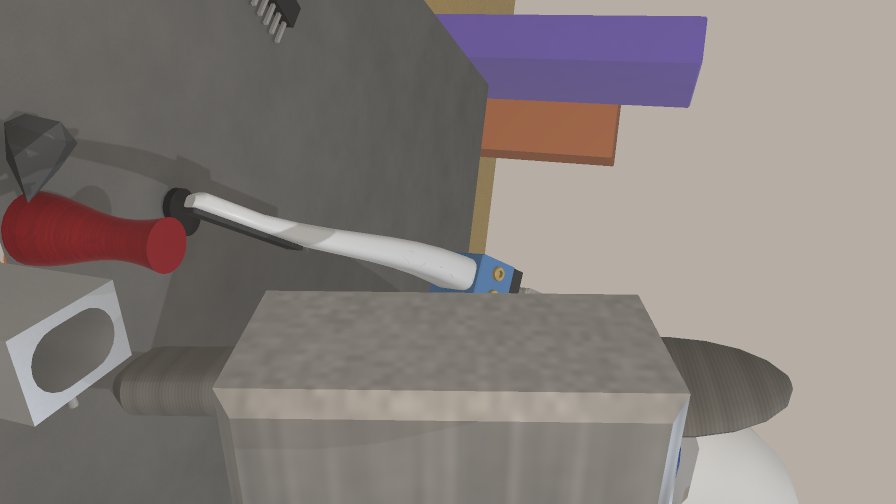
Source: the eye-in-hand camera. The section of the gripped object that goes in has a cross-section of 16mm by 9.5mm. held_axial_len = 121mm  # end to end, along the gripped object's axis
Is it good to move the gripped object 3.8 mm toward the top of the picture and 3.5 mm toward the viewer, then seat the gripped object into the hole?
Not yet. Tilt the gripped object's back end 10° toward the bottom of the picture and 3° toward the viewer, pivoting on its leading end. Then make that move, and guide it straight in.
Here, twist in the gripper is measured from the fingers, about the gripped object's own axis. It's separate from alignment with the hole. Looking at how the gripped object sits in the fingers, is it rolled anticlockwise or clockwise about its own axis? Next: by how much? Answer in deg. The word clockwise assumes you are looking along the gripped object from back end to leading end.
clockwise, 1°
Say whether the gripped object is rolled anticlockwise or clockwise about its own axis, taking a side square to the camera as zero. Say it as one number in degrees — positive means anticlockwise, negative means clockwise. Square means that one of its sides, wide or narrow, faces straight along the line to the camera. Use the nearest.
35
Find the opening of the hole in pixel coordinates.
(75, 349)
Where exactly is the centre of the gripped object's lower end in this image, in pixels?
(128, 379)
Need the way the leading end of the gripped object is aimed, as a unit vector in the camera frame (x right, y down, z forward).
[-0.98, 0.03, 0.19]
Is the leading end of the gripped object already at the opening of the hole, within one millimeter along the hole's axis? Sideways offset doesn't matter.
no
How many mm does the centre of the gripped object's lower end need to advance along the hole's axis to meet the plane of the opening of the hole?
11.5 mm
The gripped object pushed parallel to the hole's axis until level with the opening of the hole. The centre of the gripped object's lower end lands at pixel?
(82, 370)
